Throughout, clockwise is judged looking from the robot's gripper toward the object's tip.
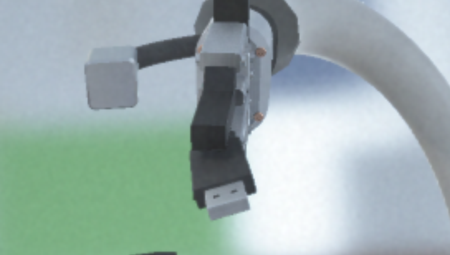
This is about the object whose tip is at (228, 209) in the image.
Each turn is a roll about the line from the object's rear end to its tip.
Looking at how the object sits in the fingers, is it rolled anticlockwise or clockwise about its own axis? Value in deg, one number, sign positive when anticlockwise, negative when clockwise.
-15
